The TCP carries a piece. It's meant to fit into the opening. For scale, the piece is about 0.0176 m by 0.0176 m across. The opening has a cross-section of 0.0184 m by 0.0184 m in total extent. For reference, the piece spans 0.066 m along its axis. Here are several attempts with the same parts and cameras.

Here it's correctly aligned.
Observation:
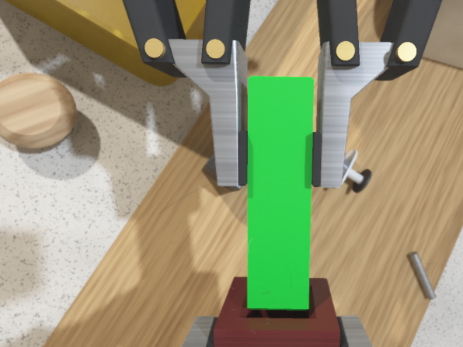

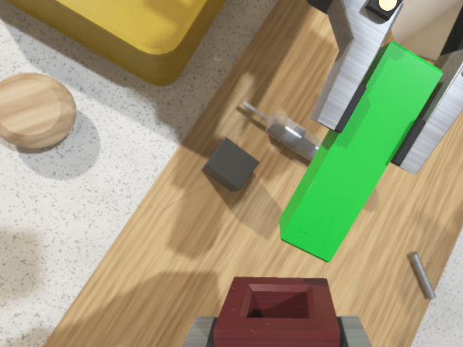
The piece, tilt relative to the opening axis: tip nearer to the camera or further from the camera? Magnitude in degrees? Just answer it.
2.7° further

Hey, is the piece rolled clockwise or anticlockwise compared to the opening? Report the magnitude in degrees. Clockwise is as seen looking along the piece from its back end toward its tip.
4.1° anticlockwise

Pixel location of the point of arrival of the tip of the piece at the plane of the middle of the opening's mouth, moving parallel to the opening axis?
(300, 287)

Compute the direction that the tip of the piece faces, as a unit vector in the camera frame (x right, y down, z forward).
[-0.48, 0.87, 0.16]

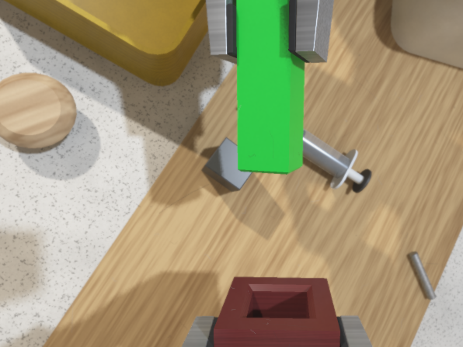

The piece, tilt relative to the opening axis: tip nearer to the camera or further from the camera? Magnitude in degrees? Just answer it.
2.2° further

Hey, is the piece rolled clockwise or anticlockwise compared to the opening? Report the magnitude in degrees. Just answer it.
16.2° clockwise

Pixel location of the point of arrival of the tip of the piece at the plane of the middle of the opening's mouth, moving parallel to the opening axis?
(270, 277)

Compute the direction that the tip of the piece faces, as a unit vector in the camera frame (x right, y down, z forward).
[-0.02, 0.99, 0.16]
